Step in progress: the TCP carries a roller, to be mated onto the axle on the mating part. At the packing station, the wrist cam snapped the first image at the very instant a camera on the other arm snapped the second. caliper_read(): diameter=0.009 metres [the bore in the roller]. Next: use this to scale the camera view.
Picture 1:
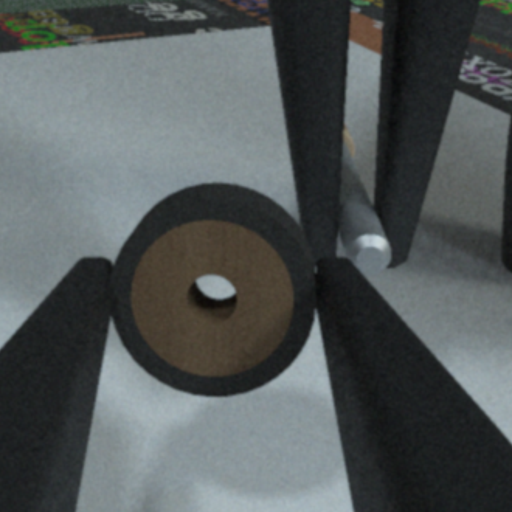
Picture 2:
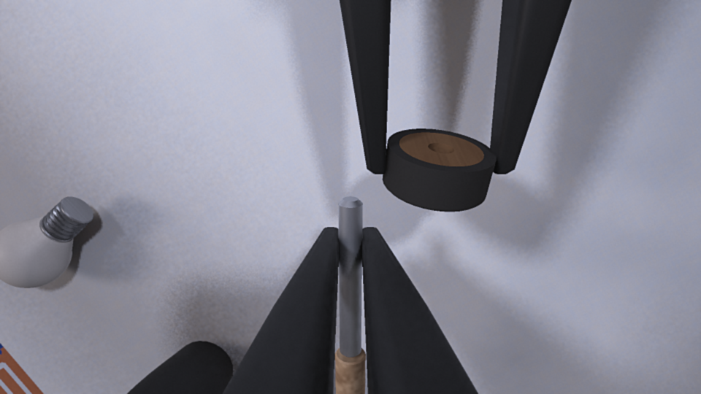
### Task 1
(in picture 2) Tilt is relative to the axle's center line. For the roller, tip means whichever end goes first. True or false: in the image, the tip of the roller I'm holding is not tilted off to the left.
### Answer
False
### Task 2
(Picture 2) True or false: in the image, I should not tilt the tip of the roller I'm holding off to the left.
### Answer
True
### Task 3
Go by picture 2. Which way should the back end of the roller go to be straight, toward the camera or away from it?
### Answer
Away from the camera, by 9°.
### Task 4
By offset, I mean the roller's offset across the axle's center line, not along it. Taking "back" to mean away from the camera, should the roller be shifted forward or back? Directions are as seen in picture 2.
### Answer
forward
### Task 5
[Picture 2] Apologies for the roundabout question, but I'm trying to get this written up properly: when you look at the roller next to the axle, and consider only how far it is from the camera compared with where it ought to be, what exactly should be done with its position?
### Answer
Move it closer to the camera
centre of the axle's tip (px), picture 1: [370, 258]
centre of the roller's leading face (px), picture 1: [218, 276]
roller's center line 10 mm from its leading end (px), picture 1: [214, 291]
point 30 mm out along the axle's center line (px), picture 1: [398, 334]
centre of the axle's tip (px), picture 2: [350, 198]
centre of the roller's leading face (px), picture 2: [433, 186]
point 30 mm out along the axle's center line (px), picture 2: [350, 114]
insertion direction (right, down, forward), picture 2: [0.00, 0.94, 0.34]
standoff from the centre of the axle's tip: 4.2 mm
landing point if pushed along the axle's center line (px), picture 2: [432, 197]
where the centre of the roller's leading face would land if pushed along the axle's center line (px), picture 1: [218, 266]
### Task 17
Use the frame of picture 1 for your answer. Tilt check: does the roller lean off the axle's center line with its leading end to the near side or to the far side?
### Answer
far side
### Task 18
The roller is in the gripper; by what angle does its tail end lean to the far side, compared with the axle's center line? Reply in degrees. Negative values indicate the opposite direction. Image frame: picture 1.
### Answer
-10
